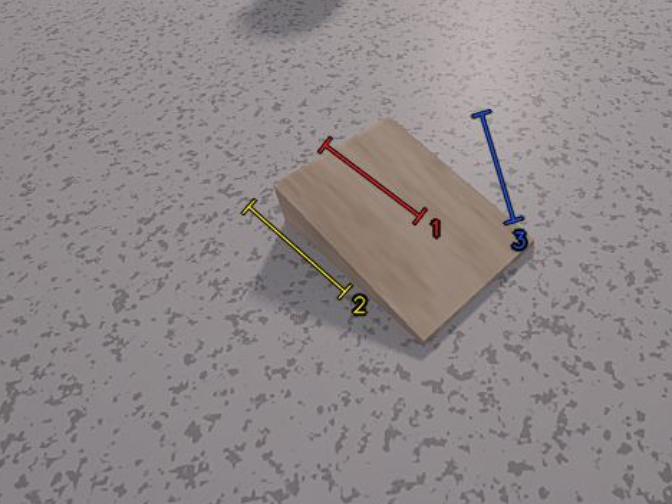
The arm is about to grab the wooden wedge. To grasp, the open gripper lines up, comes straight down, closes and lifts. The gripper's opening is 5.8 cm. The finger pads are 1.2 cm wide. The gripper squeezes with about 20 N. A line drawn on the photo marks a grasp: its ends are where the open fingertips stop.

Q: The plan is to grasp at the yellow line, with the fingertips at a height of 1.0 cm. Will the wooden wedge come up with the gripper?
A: No
